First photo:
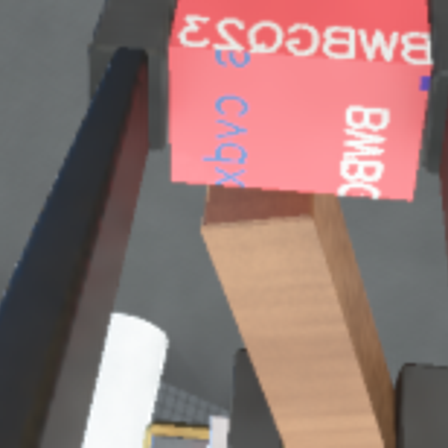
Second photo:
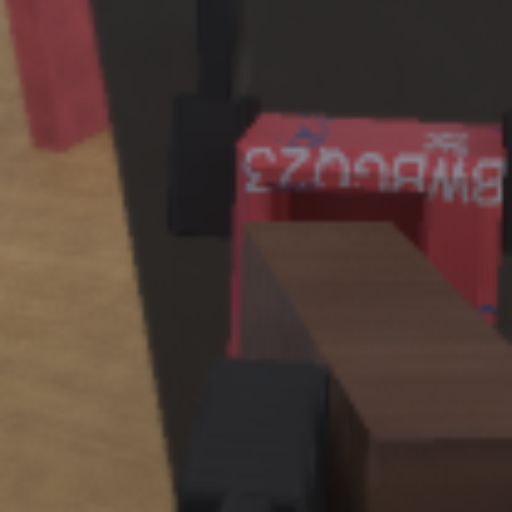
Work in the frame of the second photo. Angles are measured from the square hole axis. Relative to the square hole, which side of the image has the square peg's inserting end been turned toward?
Left

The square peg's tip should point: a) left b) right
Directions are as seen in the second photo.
b

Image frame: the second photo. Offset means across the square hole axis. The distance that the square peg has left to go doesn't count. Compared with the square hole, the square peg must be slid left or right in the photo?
Right

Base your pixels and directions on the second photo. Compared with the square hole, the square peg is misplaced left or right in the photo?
Left

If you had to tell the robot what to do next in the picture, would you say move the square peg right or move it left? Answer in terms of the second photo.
I'd say move it right.
